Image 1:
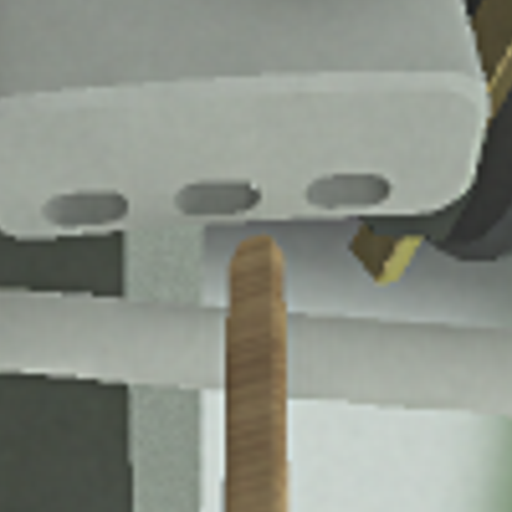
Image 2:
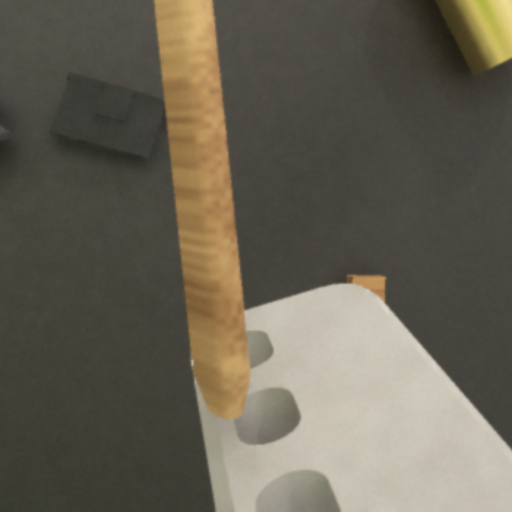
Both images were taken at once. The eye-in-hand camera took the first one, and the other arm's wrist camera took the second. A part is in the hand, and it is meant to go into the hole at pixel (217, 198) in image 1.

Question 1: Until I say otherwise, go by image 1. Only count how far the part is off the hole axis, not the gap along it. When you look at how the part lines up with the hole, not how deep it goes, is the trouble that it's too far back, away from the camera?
Yes

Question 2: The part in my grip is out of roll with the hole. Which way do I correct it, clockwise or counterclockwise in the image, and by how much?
Clockwise, by 26°.

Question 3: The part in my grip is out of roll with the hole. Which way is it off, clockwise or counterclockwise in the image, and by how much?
Counterclockwise, by 26°.

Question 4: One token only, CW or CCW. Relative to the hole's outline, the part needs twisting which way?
CW

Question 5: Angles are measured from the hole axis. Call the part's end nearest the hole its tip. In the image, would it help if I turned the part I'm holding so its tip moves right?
No

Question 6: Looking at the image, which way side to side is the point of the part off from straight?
Right

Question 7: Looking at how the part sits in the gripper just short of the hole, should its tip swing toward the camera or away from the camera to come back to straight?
Its tip should swing 6° toward the camera.

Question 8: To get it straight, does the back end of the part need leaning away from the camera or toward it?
Away from the camera

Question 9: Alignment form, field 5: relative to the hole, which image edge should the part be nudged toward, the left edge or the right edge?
Left edge

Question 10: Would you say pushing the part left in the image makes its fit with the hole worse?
No
